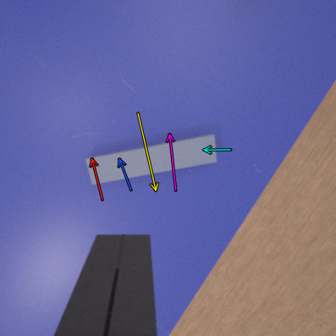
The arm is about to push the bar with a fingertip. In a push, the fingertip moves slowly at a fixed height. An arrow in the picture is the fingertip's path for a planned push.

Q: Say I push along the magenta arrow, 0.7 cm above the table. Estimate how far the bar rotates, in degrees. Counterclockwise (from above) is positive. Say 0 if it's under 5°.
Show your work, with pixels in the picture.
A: The push goes from (175, 190) to (169, 134).
In the picture, it goes mostly up.
The center of mass is at (151, 159).
The push's line passes right of the center of mass.
Pushing up, right of the center of mass, turns it counterclockwise.
Answer: 32
